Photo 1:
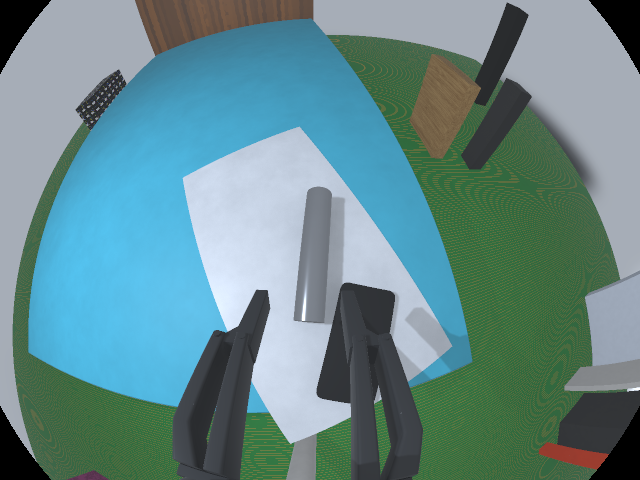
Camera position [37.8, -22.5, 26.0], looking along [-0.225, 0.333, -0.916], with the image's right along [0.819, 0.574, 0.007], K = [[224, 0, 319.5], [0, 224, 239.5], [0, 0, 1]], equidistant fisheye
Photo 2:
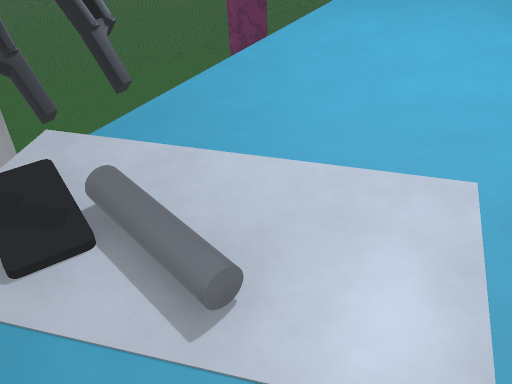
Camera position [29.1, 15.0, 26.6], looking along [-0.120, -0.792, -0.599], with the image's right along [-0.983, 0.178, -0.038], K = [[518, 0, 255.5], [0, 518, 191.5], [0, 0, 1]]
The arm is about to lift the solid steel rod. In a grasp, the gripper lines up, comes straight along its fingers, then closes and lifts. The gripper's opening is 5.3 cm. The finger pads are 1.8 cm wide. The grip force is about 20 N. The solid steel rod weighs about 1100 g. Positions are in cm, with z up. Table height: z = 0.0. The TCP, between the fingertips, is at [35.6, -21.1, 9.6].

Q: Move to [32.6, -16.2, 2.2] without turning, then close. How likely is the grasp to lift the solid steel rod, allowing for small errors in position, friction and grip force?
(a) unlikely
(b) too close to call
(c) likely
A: b
